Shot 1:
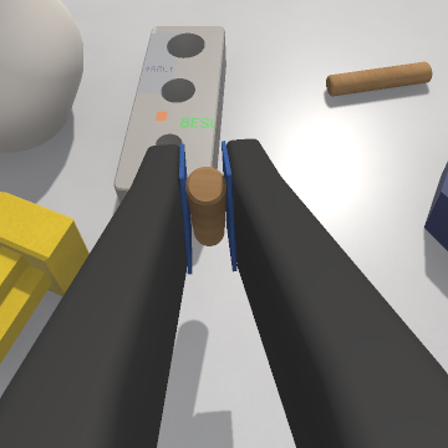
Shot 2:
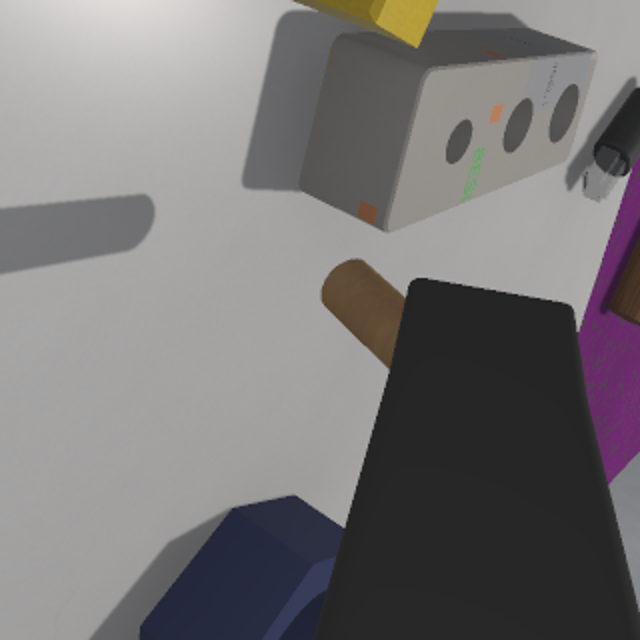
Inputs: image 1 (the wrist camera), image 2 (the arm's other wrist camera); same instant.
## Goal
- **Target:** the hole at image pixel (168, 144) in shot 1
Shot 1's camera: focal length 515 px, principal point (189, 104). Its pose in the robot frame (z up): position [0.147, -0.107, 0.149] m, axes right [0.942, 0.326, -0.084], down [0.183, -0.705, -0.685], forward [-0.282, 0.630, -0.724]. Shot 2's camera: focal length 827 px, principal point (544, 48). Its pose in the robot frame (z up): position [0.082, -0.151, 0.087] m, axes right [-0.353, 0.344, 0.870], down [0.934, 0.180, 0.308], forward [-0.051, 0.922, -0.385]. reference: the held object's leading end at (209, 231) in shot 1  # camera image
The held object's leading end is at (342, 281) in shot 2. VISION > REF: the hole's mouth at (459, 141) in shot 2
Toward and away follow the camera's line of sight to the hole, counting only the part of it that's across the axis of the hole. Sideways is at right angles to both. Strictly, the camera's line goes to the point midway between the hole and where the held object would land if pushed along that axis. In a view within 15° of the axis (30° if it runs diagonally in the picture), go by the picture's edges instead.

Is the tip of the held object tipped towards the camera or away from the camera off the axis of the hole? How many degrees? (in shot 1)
16° away

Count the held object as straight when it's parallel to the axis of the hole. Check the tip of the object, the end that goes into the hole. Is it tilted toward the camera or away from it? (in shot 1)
Away from it

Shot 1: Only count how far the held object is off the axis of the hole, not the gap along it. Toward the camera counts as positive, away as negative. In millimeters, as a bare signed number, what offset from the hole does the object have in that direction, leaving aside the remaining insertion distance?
36

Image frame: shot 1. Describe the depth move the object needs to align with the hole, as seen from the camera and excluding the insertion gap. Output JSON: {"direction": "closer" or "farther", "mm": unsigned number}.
{"direction": "farther", "mm": 36}

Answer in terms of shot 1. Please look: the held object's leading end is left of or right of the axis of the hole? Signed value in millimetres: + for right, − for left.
8

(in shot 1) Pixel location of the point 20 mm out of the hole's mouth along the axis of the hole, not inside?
(161, 102)

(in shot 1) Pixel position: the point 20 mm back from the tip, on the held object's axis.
(207, 210)

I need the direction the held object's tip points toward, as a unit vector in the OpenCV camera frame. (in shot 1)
[0.05, 0.46, 0.89]

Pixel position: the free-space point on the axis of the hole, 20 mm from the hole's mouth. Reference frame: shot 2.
(553, 181)

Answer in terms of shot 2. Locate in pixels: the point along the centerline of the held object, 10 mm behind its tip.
(382, 318)

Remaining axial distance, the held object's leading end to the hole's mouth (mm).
4 mm

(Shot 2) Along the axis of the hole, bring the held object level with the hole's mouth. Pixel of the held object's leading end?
(322, 270)

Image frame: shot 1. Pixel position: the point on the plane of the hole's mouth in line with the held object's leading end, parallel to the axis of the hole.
(210, 238)
